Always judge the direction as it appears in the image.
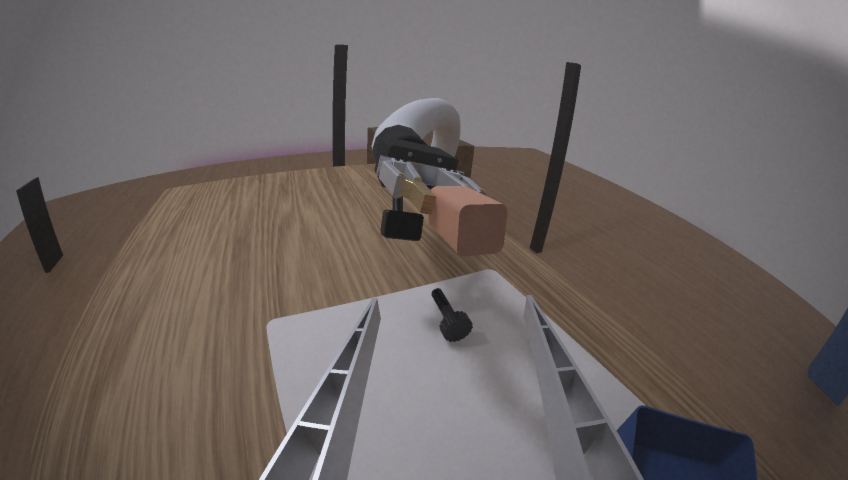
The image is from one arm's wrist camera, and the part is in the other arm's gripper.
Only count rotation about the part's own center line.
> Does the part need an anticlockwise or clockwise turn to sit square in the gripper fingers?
clockwise
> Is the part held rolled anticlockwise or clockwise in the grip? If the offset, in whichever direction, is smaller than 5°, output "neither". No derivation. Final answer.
anticlockwise
